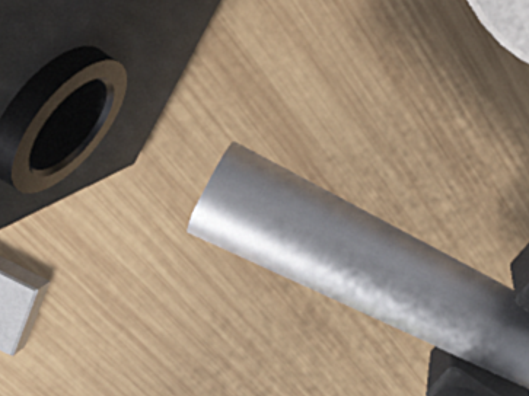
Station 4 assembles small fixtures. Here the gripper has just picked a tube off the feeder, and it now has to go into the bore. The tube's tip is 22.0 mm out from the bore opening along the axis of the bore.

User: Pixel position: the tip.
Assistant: (211, 186)
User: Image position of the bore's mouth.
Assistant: (73, 128)
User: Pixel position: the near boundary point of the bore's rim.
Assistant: (52, 115)
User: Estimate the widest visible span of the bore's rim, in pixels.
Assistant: 112 px
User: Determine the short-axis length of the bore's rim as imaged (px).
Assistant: 45 px
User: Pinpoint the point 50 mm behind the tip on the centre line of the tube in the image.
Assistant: (456, 307)
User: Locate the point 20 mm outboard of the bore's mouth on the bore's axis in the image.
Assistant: (187, 201)
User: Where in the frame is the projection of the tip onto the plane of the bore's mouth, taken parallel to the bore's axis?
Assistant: (86, 103)
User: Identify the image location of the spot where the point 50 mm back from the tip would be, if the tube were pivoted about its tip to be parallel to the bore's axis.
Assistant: (443, 341)
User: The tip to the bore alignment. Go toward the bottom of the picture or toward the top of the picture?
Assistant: down
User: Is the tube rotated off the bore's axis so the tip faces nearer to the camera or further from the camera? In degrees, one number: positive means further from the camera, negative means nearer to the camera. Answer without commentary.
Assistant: -4
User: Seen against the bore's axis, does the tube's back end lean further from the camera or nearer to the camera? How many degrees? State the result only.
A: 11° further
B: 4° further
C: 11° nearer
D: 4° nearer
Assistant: B
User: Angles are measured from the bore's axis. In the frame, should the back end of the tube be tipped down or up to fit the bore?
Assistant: down
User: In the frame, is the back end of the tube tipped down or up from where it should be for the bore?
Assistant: up
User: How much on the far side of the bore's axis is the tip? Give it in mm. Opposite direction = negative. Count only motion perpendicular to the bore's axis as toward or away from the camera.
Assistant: -2.1
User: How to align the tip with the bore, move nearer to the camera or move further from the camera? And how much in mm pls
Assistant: further, 2.1 mm
